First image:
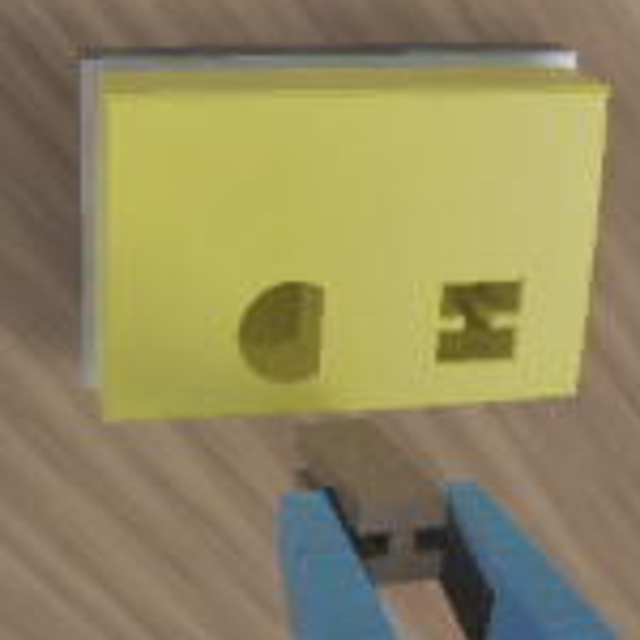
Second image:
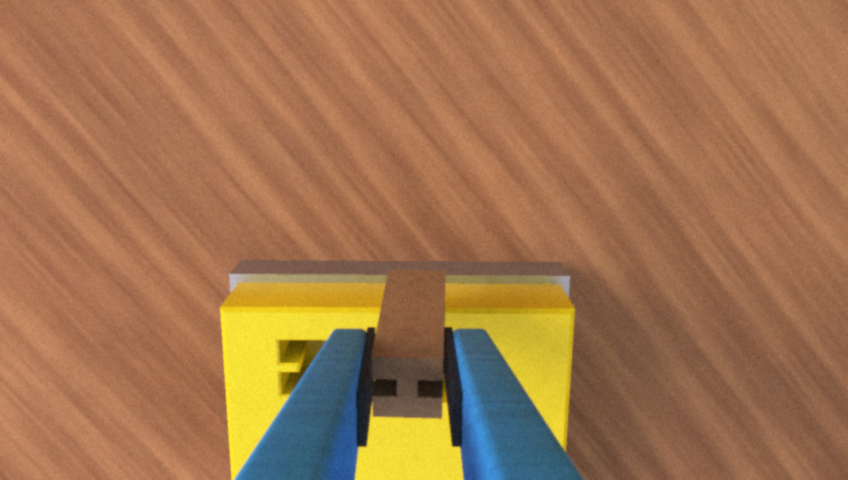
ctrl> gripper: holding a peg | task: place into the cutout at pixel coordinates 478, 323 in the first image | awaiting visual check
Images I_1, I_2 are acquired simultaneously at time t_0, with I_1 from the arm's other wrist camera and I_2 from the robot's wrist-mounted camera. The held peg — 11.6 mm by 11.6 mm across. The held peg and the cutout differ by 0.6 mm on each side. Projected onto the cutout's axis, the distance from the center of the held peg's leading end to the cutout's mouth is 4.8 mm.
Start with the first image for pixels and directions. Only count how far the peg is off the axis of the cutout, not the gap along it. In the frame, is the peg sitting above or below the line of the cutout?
Below

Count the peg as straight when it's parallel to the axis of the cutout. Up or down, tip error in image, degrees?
Down 8°

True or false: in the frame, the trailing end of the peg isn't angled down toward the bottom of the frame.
True
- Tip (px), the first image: (330, 457)
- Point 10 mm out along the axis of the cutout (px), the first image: (501, 348)
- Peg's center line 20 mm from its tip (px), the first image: (370, 505)
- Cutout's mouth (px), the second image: (309, 368)
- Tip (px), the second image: (416, 295)
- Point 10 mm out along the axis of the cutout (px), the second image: (302, 389)
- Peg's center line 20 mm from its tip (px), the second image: (411, 346)
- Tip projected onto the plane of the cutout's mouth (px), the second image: (416, 288)
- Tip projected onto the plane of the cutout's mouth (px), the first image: (323, 442)

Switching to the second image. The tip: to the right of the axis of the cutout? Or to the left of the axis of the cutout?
Right

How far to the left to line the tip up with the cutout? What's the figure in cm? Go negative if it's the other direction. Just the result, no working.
1.9
